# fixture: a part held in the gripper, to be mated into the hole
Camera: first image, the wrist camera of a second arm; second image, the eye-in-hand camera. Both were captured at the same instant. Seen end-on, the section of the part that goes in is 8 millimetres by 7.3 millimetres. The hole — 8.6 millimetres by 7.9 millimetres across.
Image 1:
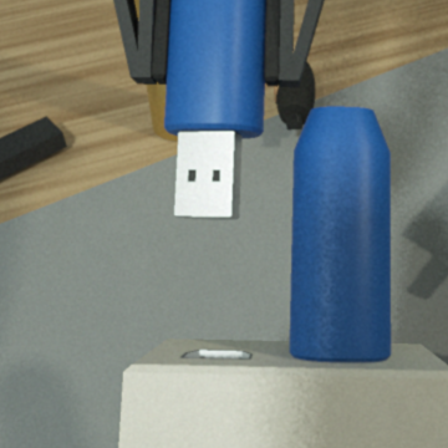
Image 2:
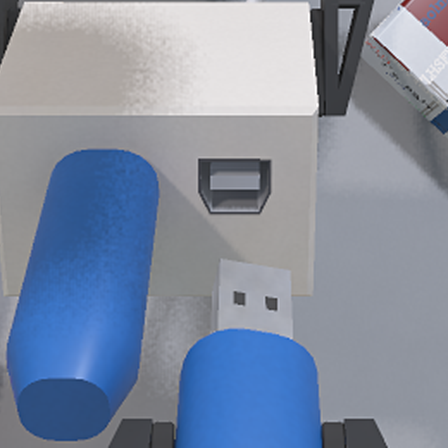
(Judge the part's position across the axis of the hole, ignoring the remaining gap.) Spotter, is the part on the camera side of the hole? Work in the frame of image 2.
Yes
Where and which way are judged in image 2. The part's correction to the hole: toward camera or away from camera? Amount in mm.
Away from camera, 0.7 mm.
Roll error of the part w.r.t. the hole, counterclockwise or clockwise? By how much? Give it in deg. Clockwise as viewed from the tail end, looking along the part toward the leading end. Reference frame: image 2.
12° clockwise
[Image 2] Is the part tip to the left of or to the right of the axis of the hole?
right
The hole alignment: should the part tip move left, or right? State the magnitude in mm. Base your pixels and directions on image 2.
1.8 mm left
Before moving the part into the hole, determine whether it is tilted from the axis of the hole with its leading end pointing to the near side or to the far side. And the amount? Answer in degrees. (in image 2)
0°
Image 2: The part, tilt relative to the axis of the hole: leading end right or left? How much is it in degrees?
0°
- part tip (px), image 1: (210, 218)
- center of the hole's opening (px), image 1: (218, 354)
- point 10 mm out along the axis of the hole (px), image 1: (221, 279)
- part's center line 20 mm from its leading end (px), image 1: (216, 79)
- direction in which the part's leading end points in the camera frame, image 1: [-0.02, 0.98, -0.21]
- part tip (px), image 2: (248, 288)
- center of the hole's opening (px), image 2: (234, 186)
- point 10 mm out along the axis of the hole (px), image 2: (233, 241)
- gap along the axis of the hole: 18.3 mm
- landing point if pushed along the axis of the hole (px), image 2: (248, 182)
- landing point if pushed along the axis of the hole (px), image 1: (204, 354)
